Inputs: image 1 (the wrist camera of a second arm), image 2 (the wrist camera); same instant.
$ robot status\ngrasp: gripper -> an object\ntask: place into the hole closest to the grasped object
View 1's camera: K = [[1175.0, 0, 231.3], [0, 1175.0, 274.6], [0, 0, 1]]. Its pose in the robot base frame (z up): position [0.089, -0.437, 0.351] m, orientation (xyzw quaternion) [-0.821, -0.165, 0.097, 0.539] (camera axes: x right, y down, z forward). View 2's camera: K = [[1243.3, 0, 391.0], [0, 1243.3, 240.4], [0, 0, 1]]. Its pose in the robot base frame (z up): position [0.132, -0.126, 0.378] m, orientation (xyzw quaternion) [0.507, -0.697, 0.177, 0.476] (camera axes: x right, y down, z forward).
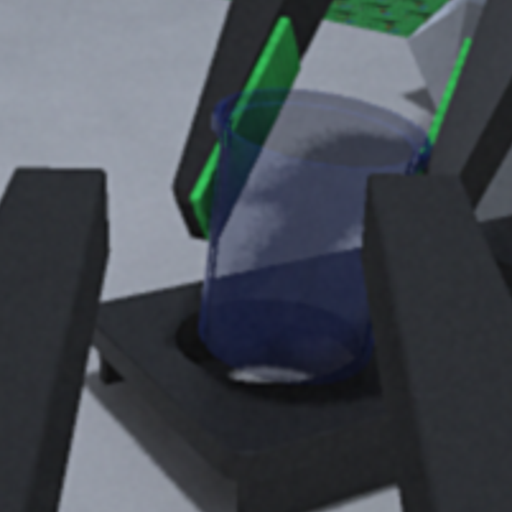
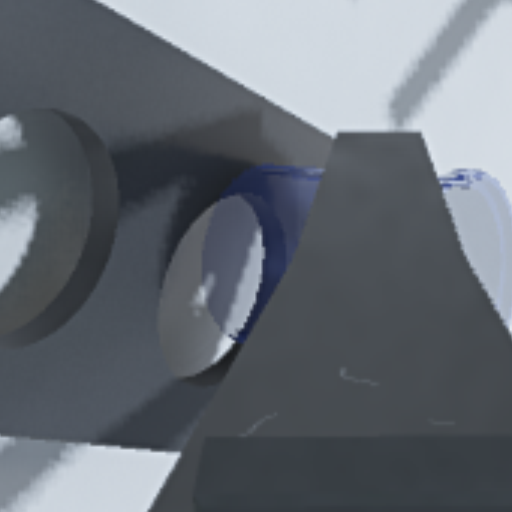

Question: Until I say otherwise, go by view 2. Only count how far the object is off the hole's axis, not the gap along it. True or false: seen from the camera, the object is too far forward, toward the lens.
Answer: False
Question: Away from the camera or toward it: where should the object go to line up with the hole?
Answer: Toward it
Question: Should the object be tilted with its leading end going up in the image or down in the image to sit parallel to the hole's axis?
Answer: Up
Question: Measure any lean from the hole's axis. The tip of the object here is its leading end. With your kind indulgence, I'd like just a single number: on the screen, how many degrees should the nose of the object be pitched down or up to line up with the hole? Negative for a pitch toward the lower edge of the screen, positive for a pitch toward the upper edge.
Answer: +6°
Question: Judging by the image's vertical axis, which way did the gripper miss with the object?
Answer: Up
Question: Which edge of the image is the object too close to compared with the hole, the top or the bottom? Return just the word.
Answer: top
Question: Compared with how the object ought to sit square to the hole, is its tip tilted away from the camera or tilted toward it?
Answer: Away from the camera
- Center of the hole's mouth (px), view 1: [267, 337]
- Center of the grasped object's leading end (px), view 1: [285, 337]
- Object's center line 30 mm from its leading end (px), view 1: [313, 177]
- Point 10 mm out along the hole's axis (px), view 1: [268, 286]
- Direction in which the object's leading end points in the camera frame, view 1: [-0.13, 0.88, 0.45]
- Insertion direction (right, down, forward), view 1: [-0.02, 0.92, 0.40]
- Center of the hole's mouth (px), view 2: [226, 291]
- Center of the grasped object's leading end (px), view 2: [262, 254]
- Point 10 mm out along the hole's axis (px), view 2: [274, 306]
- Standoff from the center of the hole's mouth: 4 mm
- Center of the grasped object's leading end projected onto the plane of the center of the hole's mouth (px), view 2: [244, 249]
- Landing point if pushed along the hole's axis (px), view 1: [284, 356]
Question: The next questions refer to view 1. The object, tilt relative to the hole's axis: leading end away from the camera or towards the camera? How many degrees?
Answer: Away, 3°
